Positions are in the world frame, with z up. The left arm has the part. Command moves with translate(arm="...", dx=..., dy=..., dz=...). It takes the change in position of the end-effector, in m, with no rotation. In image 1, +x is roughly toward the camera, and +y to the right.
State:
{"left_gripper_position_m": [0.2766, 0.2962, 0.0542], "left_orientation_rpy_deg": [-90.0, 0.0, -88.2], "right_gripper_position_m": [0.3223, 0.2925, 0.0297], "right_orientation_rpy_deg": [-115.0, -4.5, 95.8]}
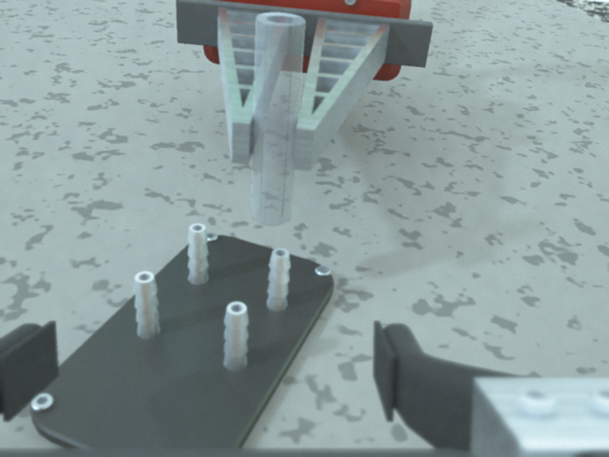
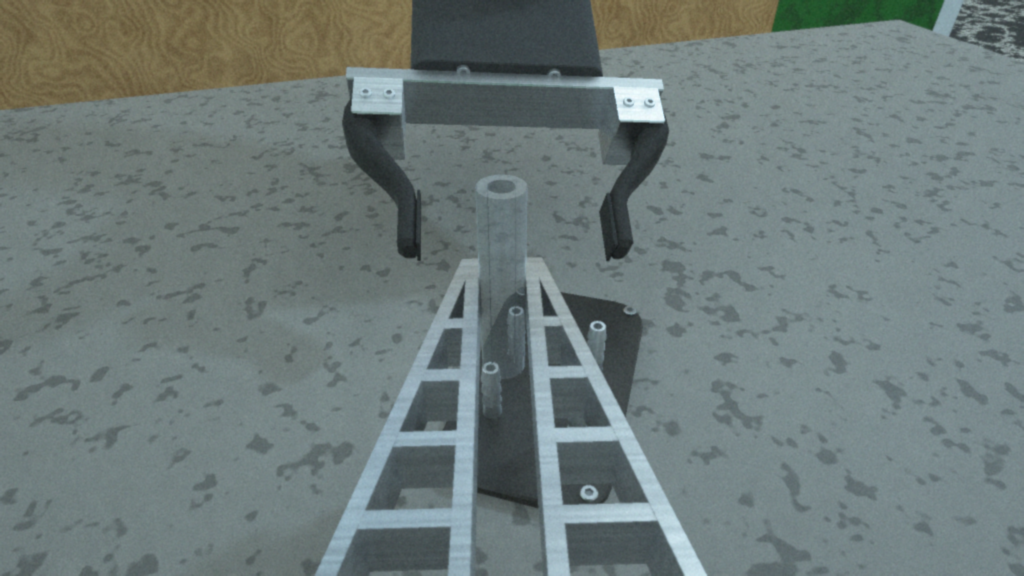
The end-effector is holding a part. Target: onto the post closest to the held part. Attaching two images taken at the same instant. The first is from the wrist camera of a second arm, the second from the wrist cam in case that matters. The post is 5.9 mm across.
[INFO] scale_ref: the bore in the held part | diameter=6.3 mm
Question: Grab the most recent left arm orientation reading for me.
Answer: [-90.0, 0.0, -88.2]

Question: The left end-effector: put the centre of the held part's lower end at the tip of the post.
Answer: translate(arm="left", dx=0.0065, dy=0.0039, dz=-0.0078)
